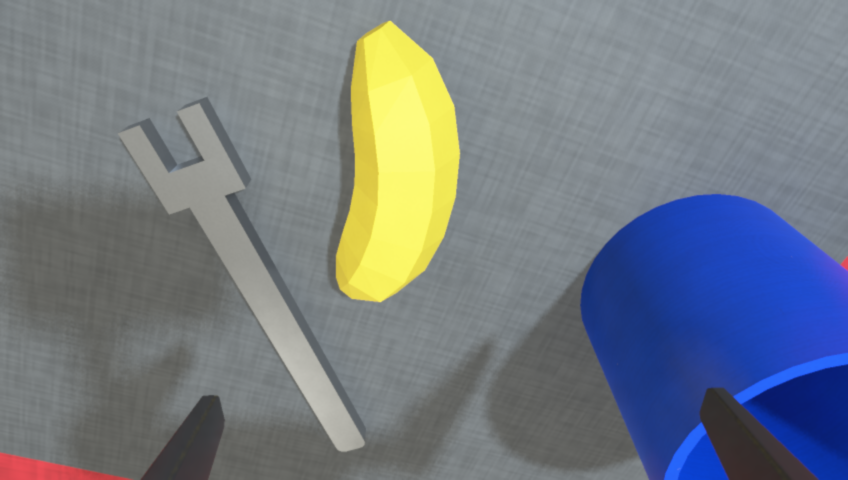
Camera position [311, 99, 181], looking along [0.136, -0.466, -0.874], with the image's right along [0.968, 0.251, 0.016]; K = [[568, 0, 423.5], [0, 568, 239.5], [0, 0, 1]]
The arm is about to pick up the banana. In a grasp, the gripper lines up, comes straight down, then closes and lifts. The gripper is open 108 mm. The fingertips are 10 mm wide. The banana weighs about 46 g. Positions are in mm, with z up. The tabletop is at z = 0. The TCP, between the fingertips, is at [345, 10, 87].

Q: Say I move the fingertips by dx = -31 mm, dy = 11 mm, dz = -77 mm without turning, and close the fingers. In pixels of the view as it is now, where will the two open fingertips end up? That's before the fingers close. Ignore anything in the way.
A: [196, 192] and [527, 189]

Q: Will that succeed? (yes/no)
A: yes
